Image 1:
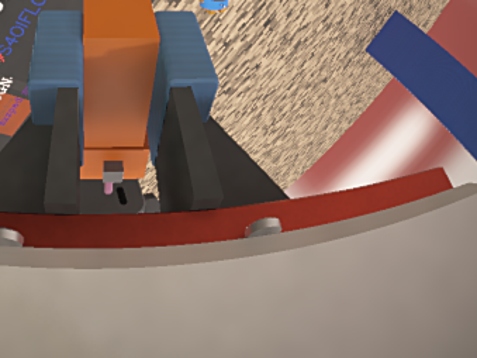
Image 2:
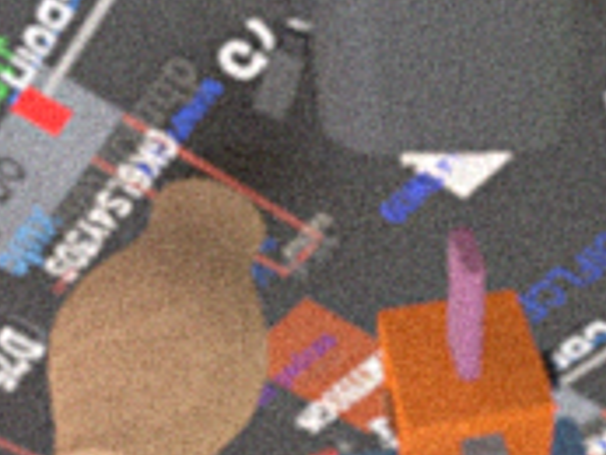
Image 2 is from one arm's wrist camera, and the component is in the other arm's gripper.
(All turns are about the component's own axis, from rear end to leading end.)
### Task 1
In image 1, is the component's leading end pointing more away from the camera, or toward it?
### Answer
Away
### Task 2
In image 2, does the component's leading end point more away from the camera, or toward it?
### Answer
Toward
